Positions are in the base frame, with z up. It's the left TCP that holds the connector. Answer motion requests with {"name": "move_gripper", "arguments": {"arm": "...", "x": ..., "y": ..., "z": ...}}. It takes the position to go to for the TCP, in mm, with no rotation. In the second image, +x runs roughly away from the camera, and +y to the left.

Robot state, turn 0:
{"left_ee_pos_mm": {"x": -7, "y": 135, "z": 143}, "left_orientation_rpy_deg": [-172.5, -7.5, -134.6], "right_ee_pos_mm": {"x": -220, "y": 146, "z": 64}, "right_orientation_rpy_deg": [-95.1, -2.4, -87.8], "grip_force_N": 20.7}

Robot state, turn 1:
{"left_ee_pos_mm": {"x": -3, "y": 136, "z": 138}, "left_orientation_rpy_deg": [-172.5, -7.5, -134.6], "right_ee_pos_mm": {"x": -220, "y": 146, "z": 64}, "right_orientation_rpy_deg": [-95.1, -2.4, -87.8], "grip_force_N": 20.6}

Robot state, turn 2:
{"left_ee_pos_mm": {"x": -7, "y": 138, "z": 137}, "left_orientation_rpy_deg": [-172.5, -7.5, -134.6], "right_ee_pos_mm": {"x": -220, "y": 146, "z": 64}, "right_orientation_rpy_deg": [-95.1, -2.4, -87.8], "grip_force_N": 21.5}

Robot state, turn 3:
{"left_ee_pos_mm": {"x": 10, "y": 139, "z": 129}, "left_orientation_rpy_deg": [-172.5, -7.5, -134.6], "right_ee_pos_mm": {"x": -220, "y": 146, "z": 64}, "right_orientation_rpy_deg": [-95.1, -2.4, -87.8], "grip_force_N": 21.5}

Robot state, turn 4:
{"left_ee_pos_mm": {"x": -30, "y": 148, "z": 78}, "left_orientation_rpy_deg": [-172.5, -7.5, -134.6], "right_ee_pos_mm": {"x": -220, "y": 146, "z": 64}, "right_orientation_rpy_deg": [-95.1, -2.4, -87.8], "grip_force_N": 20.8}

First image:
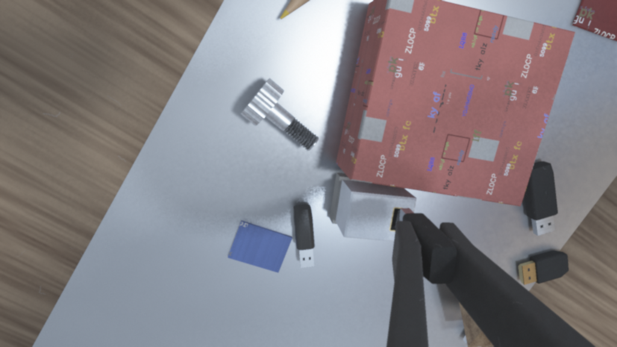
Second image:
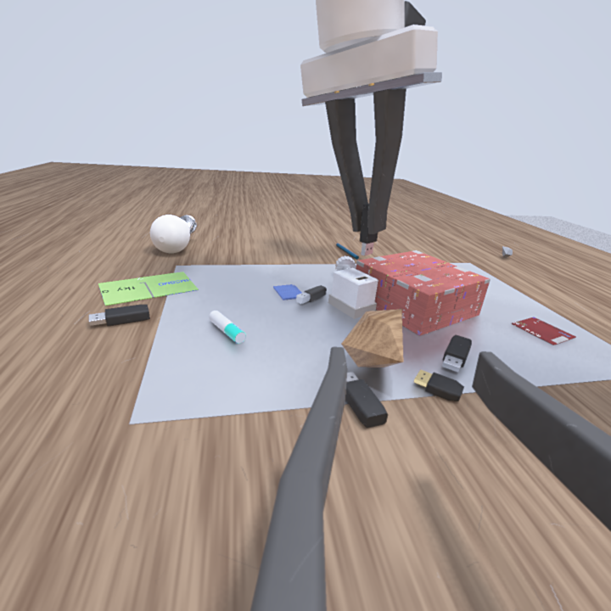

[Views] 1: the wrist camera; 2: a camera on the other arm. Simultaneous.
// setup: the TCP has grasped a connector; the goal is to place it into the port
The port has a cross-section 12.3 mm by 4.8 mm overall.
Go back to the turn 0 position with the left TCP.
{"name": "move_gripper", "arguments": {"arm": "left", "x": -7, "y": 135, "z": 143}}
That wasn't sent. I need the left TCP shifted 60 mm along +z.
{"name": "move_gripper", "arguments": {"arm": "left", "x": -30, "y": 148, "z": 138}}
